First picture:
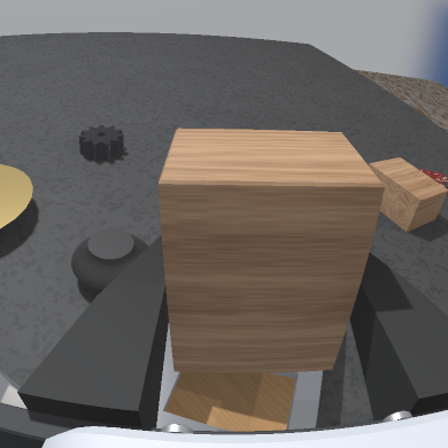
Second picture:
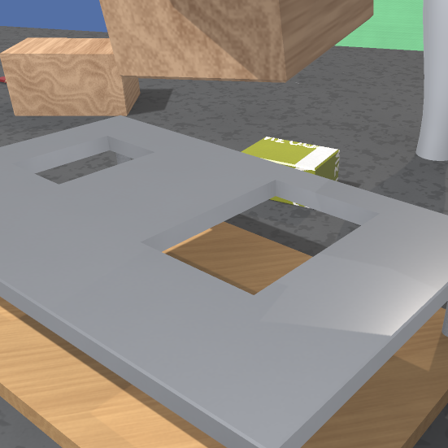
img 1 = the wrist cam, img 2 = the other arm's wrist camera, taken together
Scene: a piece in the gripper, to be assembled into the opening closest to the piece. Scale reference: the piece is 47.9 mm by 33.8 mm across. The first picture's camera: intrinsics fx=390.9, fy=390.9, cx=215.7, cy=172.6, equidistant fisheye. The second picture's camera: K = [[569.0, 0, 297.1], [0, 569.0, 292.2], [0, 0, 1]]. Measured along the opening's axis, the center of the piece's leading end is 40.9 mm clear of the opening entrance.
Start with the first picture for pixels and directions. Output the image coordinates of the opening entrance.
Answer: [234, 393]

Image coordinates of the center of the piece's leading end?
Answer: [251, 333]

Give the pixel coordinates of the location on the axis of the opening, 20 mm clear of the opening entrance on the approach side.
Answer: [242, 368]

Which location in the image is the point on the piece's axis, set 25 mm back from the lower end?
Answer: [257, 277]

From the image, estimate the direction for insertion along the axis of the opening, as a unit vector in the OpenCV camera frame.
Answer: [-0.10, 0.86, 0.50]

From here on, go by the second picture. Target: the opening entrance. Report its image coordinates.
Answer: [266, 227]

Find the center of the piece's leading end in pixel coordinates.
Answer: [259, 45]

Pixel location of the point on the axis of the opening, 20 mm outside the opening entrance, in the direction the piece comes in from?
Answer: [265, 146]

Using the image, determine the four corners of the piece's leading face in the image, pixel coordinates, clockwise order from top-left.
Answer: [125, 77], [241, 20], [370, 18], [285, 82]

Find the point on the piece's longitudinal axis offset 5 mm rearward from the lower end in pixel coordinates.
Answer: [255, 18]

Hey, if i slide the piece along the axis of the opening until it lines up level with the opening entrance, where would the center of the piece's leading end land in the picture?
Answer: [261, 225]

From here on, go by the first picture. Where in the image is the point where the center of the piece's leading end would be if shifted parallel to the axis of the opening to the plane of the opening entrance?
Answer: [234, 390]

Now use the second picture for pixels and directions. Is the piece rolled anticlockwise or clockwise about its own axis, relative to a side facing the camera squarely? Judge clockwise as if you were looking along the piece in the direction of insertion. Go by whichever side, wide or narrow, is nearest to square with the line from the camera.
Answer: Clockwise

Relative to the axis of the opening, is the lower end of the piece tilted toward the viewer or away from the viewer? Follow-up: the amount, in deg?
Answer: 2° away

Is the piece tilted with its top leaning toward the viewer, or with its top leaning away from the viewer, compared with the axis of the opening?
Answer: Toward

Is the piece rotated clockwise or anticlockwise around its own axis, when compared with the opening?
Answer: Anticlockwise

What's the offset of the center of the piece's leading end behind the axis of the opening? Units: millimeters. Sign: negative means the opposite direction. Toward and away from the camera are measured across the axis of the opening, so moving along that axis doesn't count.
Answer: 0.7

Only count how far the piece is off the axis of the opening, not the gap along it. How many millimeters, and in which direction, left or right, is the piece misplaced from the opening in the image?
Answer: 1.2 mm, left

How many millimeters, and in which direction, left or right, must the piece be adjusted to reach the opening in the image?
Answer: 1.2 mm, right
